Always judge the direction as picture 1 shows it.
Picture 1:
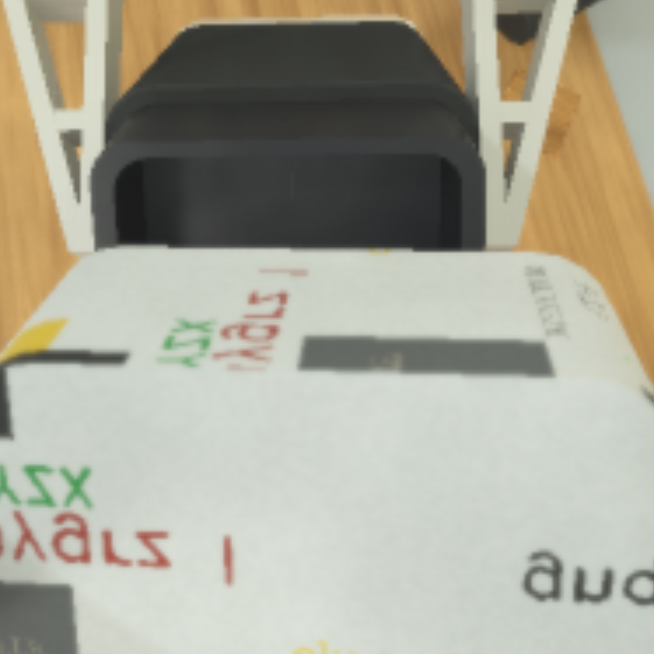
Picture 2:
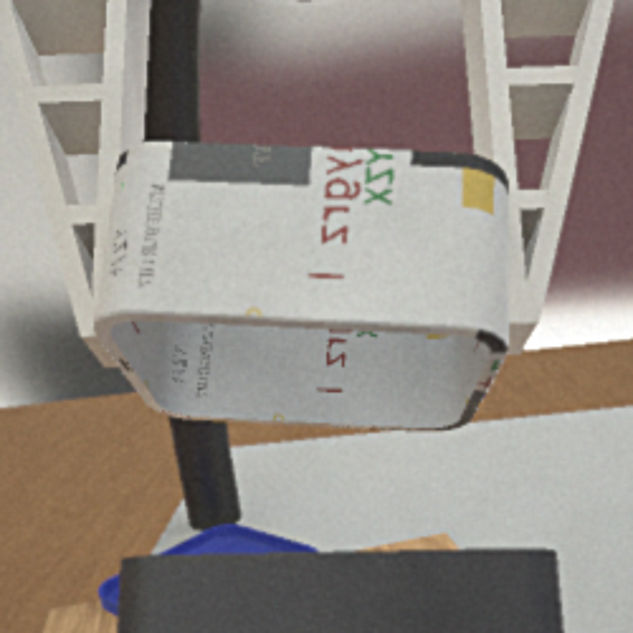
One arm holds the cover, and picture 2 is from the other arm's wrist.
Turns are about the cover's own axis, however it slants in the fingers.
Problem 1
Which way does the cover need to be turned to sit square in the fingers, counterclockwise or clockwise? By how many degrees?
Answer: 0.0°
